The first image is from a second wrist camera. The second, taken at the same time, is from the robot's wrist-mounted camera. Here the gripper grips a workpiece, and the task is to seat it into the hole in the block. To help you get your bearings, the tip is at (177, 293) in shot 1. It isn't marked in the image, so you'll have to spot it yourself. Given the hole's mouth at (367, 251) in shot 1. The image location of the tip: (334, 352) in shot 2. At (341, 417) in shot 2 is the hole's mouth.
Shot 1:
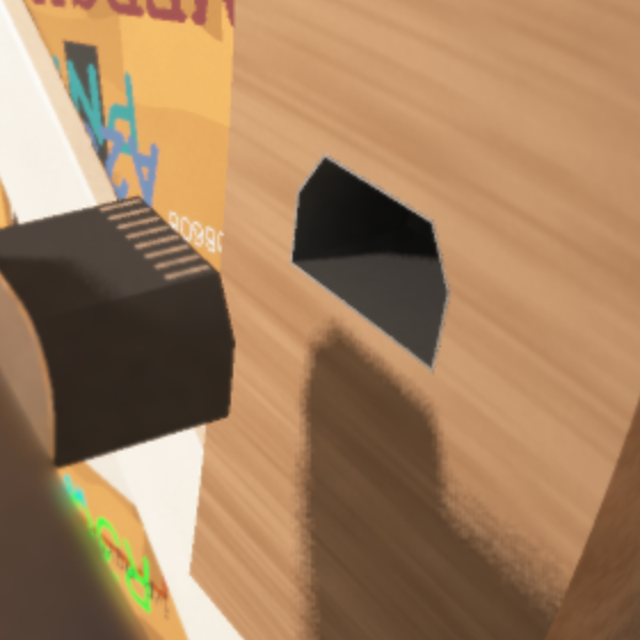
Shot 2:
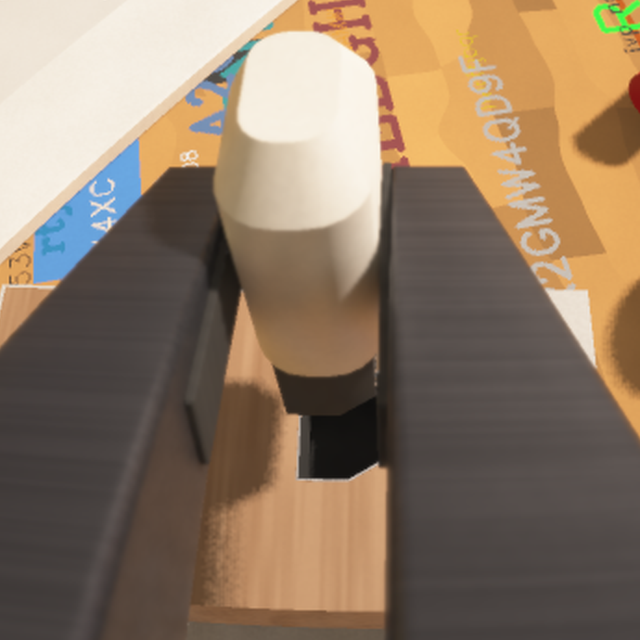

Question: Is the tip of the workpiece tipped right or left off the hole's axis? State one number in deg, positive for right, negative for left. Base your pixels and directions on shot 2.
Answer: 1
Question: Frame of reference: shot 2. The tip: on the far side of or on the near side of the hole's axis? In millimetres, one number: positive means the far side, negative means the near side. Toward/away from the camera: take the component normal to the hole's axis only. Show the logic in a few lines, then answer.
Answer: Shot 2: tip at (334, 352), hole at (341, 417)
Shot 1: tip at (177, 293), hole at (367, 251)
Let g be the gap along the axis, d the offset away from shot 2's camera, and s the offset to the right in shot 2
s ≈ 0.3 mm
In shot 2 it looks 8.5 mm out along the axis: 0.35 g + 0.94 d = 8.5
In shot 1 it looks 15.2 mm out along the axis: 0.78 g + 0.55 d - 0.3 s = 15.2
Solving: g = 17.9 mm, d = 2.4 mm
Final answer: 2.4
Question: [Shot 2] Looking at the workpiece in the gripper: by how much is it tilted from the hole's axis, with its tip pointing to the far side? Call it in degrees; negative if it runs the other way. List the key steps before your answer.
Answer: If it were straight, the workpiece would be seen about 24° from end-on
It's seen about 30° from end-on
Its back end leans 30 - 24 = 6° to the far side, so its tip points to the near side
Final answer: -6
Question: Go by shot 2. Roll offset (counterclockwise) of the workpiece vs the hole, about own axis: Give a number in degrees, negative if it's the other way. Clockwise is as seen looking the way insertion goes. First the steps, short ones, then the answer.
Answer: Across its tip, its midline runs from (291, 352) to (376, 352)
Matched to the hole, that would run from (291, 352) to (376, 352)
So it's rolled about 0°
Final answer: 0
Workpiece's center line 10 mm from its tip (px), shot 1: (60, 324)
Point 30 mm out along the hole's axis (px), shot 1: (54, 351)
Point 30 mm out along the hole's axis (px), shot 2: (328, 329)
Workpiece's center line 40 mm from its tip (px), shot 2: (300, 145)
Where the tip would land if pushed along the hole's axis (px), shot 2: (341, 401)
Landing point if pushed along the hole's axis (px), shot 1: (348, 239)
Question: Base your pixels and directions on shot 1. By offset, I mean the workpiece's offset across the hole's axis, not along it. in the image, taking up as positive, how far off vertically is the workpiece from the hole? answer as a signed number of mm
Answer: +1.5 mm
